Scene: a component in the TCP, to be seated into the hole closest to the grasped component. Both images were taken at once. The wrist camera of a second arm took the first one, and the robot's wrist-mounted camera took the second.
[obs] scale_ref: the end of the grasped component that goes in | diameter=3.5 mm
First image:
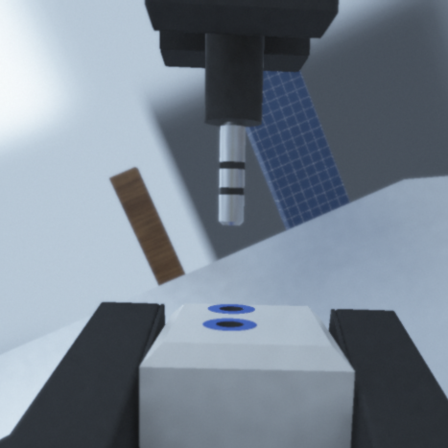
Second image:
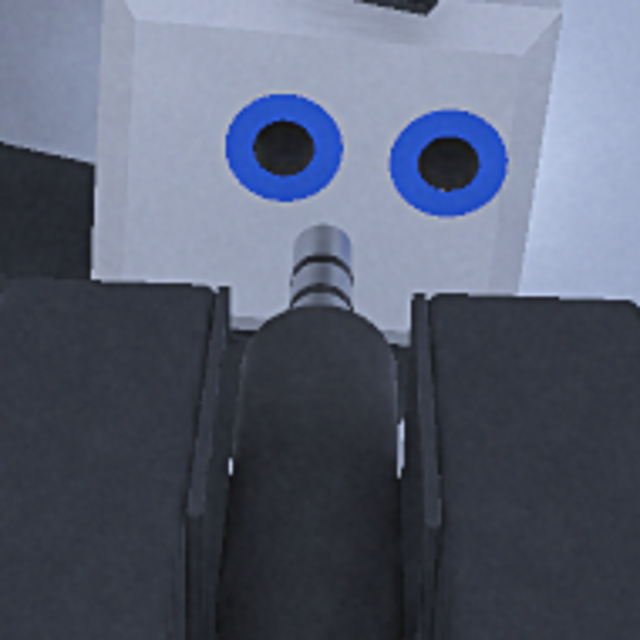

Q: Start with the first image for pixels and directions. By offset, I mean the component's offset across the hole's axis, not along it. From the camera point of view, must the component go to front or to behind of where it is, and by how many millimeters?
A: To front, 3 mm
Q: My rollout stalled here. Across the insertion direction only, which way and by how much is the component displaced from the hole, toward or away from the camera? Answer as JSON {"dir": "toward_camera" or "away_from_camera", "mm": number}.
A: {"dir": "away_from_camera", "mm": 3}
